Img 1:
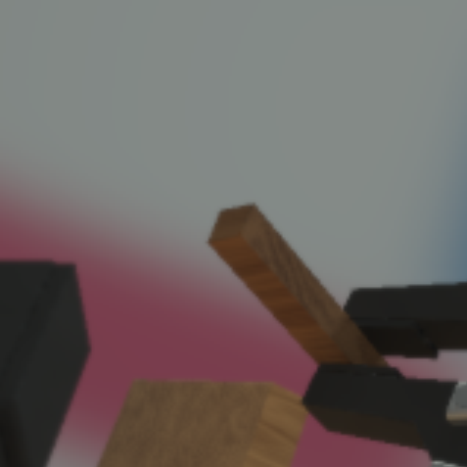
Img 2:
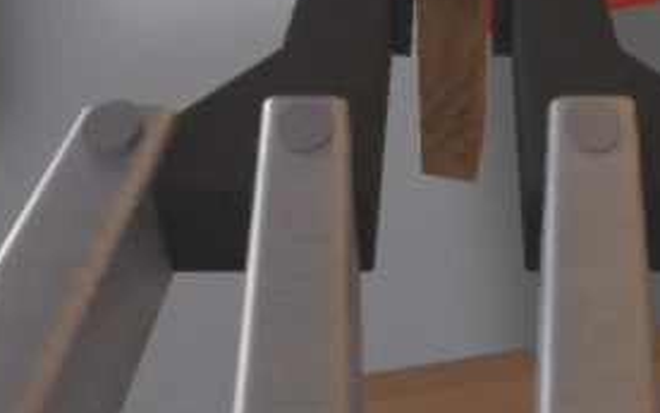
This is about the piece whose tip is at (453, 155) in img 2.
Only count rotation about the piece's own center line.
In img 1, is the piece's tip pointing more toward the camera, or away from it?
Toward

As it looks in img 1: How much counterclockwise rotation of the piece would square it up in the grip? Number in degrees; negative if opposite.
-10

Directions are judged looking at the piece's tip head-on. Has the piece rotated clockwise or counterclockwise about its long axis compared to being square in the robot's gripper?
Counterclockwise

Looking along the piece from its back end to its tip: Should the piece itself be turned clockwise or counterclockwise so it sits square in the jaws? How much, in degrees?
Counterclockwise, 10°

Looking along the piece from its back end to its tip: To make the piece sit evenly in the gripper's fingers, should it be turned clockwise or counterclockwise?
Counterclockwise

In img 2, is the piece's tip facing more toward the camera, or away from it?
Away
